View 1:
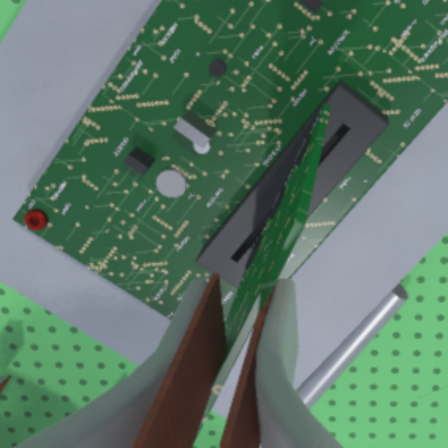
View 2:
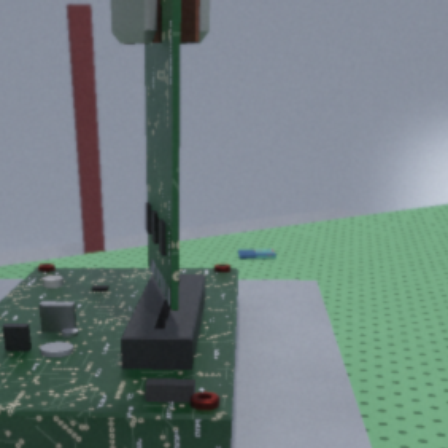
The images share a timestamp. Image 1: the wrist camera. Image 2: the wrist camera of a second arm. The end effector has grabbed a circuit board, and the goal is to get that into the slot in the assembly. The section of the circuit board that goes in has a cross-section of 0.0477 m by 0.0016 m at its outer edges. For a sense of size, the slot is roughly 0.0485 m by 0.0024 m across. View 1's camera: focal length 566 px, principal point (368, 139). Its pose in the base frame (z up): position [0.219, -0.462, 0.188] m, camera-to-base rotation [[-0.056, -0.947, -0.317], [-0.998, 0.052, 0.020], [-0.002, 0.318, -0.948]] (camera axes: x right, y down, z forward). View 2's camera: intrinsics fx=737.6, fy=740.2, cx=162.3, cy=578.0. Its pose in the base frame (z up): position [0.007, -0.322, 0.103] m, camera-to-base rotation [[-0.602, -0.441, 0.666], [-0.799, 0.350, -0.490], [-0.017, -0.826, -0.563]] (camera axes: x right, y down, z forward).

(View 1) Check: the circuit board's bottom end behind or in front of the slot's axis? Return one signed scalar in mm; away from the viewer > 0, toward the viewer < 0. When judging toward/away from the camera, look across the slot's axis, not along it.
-4

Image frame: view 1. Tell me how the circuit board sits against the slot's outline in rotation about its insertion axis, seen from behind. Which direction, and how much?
Counterclockwise, 13 degrees

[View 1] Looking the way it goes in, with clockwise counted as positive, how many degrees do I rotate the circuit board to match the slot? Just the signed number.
+13

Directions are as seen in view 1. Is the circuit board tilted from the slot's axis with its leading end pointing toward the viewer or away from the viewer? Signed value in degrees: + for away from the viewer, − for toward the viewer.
0

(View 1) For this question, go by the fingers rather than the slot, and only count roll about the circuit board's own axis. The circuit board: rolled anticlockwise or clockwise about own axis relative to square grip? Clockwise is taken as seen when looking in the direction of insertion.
clockwise
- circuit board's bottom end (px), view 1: (287, 187)
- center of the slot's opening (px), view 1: (287, 195)
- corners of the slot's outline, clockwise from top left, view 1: (343, 122), (350, 128), (237, 263), (229, 258)
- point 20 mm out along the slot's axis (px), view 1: (275, 233)
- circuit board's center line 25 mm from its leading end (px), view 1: (271, 236)
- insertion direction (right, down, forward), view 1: [0.00, -0.32, 0.95]
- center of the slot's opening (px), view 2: (168, 301)
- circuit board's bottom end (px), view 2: (161, 286)
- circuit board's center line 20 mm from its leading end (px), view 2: (161, 197)
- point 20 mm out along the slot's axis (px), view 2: (167, 213)
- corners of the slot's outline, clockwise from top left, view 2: (172, 279), (180, 279), (164, 329), (153, 328)
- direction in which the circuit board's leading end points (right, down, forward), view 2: [0.01, 0.83, 0.56]
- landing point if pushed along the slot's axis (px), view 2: (161, 298)
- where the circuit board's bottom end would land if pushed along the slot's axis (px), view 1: (288, 182)
